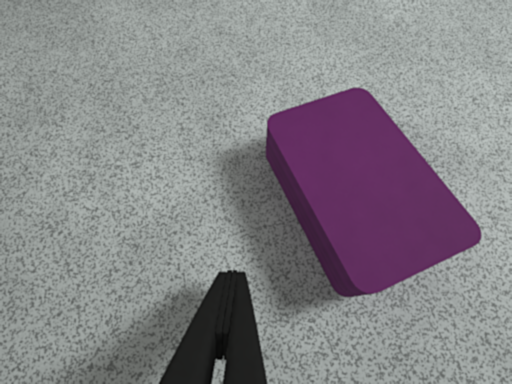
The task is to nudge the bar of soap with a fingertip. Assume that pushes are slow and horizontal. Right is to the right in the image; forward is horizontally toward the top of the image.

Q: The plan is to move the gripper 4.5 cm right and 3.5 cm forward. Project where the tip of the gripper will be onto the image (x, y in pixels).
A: (328, 203)

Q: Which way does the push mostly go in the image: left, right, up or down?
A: right

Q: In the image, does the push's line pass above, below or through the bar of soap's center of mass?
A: Through it

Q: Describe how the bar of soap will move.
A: It slides along with almost no turn.

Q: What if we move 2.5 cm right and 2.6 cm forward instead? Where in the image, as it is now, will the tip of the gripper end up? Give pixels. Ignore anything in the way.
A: (288, 220)

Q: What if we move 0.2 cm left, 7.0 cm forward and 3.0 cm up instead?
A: (228, 103)
